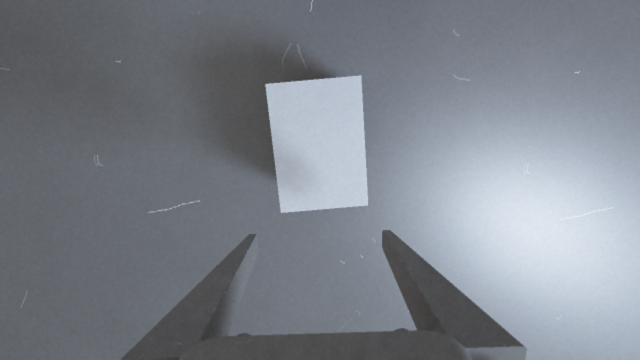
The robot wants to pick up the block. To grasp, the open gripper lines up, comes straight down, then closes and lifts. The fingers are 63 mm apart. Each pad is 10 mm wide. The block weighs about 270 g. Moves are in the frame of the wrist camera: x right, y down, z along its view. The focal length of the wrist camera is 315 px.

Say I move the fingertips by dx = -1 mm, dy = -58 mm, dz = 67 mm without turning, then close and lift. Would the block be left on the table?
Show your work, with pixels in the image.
Open fingertips: (275, 142) and (362, 140)
Their height above the table: 32 mm
Way in: clear.
The fingers overlap it by 37 mm from their tips.
Width at the pads: 56 mm
Once gripped, the pads press on it head-on.
Weight: about 270 g
Center of mass: (318, 141), 2 mm horizontally from the middle of where it's gripped
The pads can hold that.
Answer: No
